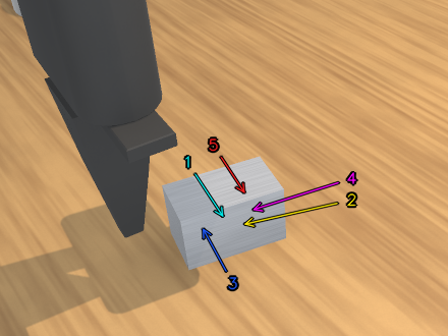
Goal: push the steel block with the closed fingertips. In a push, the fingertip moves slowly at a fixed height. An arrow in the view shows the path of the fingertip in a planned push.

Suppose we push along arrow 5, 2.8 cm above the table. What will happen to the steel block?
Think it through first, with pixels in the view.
The push goes from (221, 156) to (244, 192).
In the view, it goes mostly down.
The center of mass is at (225, 212). Projected to the push's height, it's at (223, 195).
The push's line passes right of the center of mass.
Pushing down, right of the center of mass, turns it clockwise.
Answer: It slides, and turns clockwise by about 30° (seen from above).
